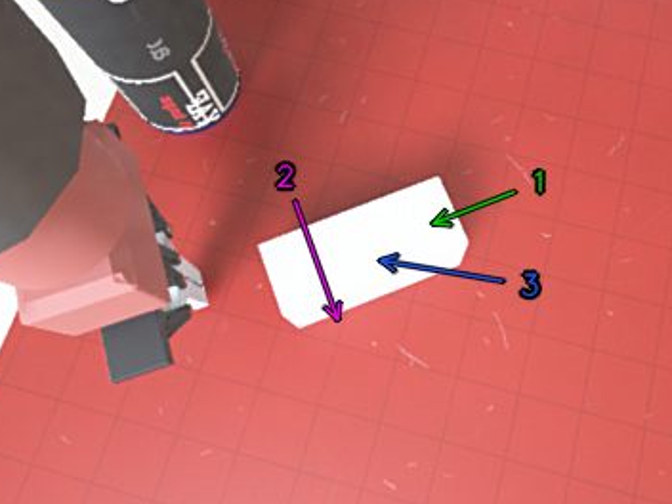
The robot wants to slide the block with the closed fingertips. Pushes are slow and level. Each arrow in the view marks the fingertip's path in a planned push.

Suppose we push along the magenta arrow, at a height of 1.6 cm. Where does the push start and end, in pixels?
From (295, 201) to (337, 319)

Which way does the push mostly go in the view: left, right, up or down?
down

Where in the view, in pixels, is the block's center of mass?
(365, 255)

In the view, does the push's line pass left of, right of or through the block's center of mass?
Left of it

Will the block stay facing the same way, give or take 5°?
No
